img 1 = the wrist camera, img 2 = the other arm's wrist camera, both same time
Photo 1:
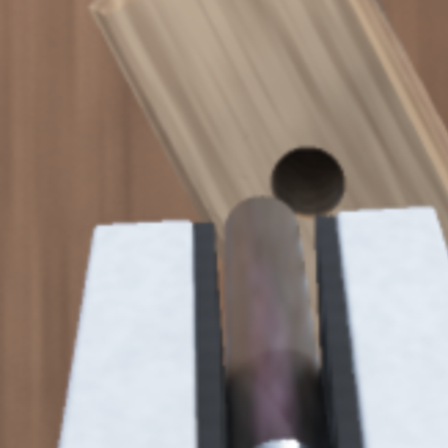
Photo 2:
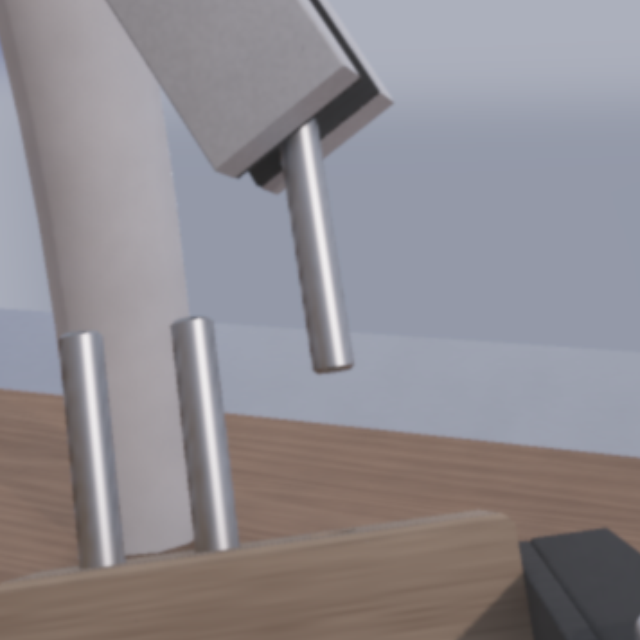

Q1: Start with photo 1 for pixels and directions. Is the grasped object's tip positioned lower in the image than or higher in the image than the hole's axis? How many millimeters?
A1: 1.4 mm higher

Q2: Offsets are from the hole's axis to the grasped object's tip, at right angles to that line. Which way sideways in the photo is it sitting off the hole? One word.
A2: left

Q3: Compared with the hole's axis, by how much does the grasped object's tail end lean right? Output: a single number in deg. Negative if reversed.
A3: +3

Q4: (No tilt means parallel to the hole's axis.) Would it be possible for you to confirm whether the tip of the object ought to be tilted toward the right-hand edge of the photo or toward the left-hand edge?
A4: It ought to be tilted toward the right-hand edge.
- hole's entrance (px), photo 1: (307, 183)
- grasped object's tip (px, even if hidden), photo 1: (261, 231)
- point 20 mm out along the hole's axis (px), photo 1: (307, 275)
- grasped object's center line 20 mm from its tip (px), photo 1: (270, 346)
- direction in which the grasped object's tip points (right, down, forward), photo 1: [0.02, -0.09, 1.00]
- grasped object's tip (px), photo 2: (334, 371)
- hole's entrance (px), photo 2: (330, 533)
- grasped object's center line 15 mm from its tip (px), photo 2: (313, 231)
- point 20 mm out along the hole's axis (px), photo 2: (305, 337)
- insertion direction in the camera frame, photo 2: [0.14, 0.98, -0.15]
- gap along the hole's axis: 16.3 mm
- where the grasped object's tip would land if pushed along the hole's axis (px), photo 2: (355, 529)
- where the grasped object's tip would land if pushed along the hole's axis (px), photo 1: (267, 161)

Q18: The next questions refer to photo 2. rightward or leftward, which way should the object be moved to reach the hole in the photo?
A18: leftward

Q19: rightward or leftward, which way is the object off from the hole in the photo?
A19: rightward

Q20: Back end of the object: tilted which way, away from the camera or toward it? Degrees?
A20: Toward the camera, 2°

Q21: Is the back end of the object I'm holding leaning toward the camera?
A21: Yes.
